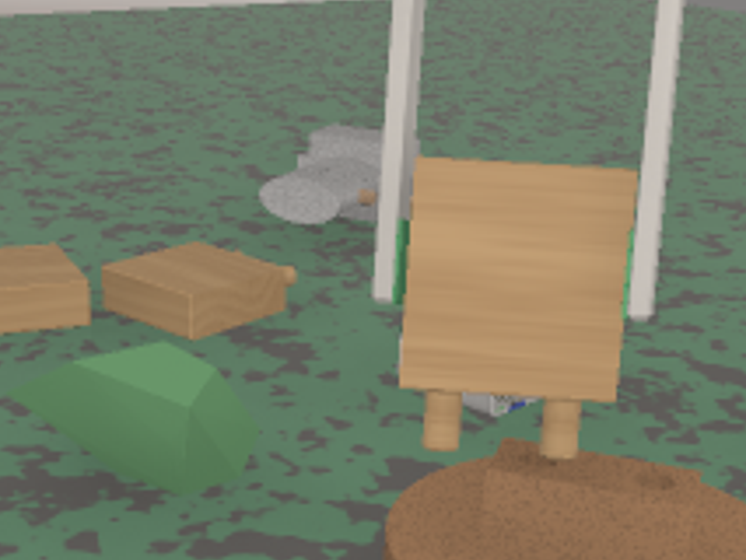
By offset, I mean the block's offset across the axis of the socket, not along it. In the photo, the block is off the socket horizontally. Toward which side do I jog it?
The right side

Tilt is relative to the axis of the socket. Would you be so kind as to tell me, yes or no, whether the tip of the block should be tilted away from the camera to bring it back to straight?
Yes

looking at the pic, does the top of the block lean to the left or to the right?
left
